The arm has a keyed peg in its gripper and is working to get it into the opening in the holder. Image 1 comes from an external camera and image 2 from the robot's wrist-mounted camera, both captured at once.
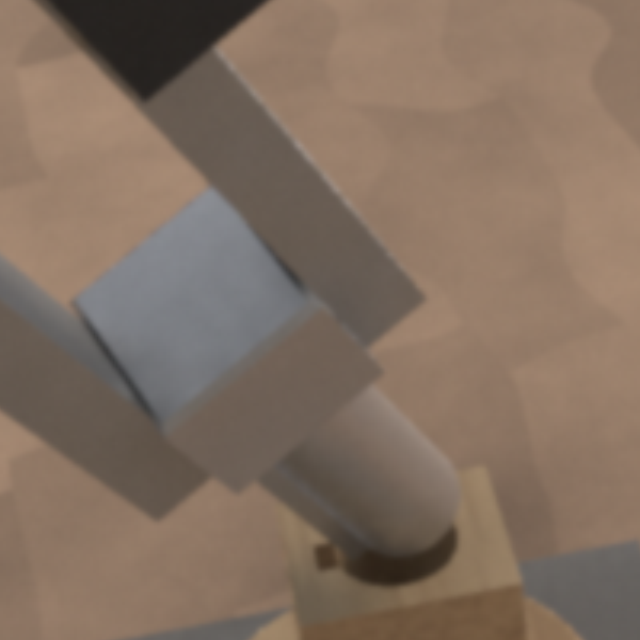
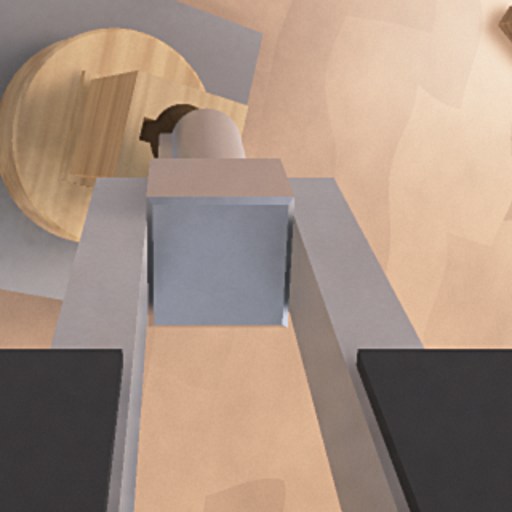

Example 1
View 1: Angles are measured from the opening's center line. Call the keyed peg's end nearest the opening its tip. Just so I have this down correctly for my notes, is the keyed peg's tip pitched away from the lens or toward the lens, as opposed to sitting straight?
Away
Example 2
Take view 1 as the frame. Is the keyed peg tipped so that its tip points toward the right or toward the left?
Its tip points toward the right.
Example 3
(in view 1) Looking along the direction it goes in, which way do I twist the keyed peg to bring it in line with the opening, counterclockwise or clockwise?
Twist it 18° clockwise.
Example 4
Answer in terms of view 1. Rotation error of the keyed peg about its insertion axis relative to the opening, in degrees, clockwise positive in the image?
-18
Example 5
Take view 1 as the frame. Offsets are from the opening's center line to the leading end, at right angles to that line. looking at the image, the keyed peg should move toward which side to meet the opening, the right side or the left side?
the left side
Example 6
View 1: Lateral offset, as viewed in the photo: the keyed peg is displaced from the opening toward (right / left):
Right
